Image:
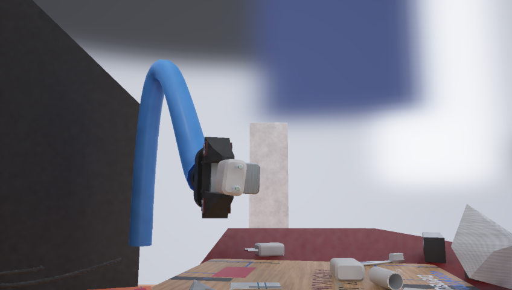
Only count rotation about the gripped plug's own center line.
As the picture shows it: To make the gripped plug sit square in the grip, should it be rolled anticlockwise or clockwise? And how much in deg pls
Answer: anticlockwise, 6°
